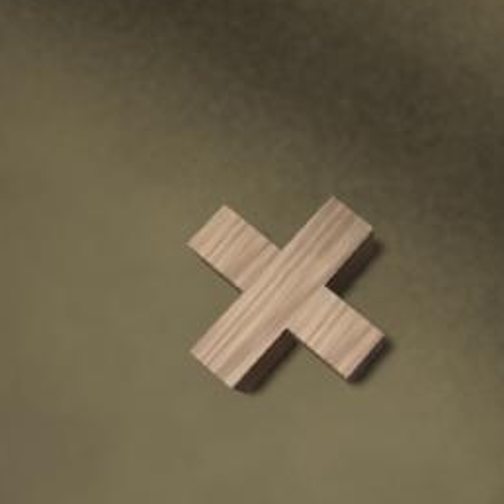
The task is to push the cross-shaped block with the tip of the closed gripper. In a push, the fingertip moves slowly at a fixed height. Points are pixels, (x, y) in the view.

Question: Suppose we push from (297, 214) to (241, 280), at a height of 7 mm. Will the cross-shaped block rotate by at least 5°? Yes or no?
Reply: Yes
